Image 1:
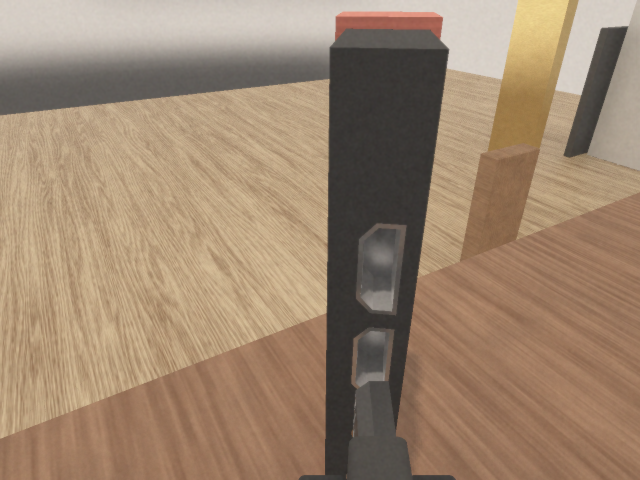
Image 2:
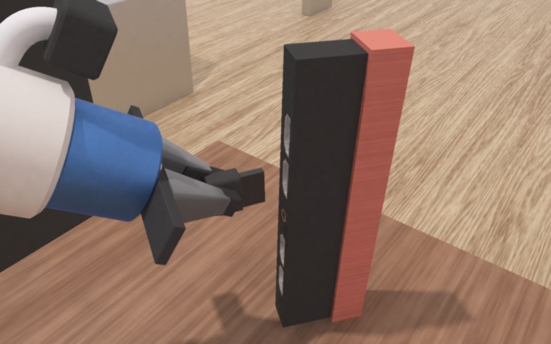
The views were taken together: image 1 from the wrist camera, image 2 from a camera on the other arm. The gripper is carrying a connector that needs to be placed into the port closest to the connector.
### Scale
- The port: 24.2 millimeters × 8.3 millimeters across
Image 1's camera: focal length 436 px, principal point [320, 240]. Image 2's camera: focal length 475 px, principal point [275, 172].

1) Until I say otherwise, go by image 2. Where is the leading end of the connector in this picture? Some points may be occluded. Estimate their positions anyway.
[262, 183]
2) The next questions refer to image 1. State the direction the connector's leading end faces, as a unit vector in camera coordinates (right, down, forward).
[0.02, -0.54, 0.84]
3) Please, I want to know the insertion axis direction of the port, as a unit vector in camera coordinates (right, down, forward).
[0.13, -0.50, 0.86]
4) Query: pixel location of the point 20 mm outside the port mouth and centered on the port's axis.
[368, 424]
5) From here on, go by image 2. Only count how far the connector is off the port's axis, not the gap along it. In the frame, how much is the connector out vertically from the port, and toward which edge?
1.5 mm, toward the bottom edge
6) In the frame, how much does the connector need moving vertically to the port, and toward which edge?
1.5 mm, toward the top edge
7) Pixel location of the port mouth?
[285, 177]
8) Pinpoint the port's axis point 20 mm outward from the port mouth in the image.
[254, 182]
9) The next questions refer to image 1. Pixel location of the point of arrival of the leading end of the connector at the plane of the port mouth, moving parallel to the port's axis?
[371, 368]
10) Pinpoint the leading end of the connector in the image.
[369, 411]
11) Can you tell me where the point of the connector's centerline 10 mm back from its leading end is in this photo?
[372, 447]
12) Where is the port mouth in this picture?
[371, 363]
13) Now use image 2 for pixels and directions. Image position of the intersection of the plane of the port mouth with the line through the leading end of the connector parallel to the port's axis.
[285, 180]
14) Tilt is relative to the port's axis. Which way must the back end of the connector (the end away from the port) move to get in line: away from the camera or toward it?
Away from the camera
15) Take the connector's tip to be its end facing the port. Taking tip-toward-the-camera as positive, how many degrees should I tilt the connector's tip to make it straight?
4 degrees
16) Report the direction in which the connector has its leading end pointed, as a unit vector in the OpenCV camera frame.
[0.93, -0.23, 0.29]
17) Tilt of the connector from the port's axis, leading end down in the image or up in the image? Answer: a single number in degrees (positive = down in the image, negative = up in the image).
-5
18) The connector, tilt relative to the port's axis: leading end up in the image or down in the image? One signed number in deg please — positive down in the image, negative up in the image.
-5
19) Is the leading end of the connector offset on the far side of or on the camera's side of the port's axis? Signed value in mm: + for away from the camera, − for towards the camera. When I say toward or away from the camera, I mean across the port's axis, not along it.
+1.1
